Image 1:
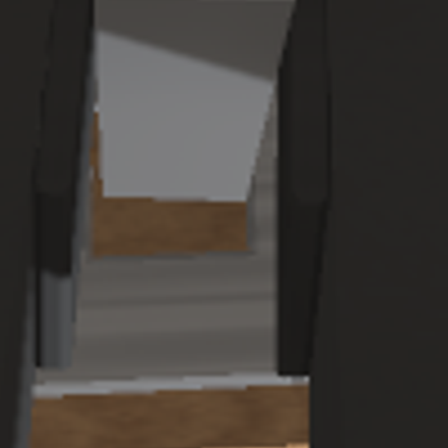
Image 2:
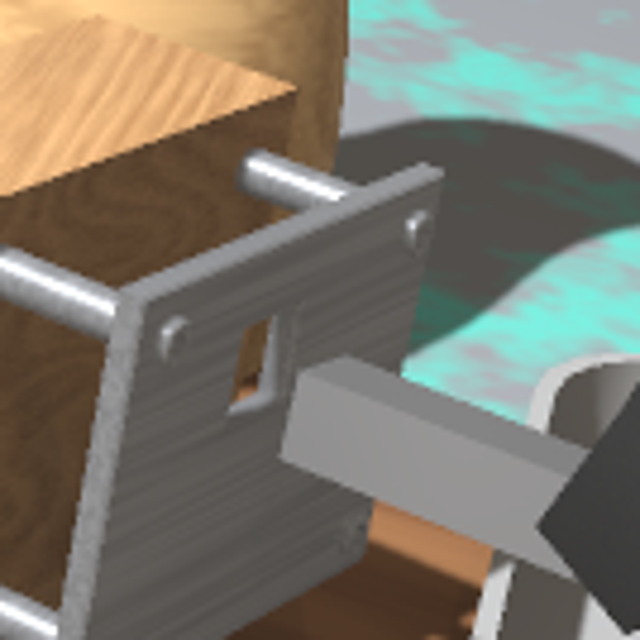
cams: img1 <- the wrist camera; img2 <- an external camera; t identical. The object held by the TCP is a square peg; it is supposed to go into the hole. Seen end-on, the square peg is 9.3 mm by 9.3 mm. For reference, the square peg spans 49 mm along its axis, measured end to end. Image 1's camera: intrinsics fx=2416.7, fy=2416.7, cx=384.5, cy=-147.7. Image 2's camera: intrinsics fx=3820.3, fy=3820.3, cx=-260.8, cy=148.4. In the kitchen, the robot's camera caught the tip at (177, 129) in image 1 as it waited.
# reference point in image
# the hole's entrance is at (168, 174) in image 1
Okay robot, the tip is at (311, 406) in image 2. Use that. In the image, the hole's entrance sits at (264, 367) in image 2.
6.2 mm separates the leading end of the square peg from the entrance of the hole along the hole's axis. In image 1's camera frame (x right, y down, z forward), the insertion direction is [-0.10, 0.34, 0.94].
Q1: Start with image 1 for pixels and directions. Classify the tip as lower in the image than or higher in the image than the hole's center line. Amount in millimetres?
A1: higher, 2 mm
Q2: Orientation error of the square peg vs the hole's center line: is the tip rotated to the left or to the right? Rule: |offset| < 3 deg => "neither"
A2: neither
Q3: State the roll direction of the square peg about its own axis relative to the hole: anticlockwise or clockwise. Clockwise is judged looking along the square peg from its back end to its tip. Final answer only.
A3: clockwise
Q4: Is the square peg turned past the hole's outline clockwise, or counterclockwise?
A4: clockwise
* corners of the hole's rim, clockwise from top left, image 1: (88, 101), (243, 96), (249, 248), (91, 255)
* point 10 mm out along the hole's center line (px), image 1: (170, 140)
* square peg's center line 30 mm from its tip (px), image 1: (189, 8)
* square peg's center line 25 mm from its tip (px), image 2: (536, 496)
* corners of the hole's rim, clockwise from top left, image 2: (245, 332), (301, 307), (281, 402), (226, 429)
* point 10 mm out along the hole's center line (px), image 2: (350, 403)
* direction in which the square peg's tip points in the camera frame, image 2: [-0.77, -0.31, 0.56]
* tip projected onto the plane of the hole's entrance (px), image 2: (258, 384)
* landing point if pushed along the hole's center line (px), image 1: (176, 151)
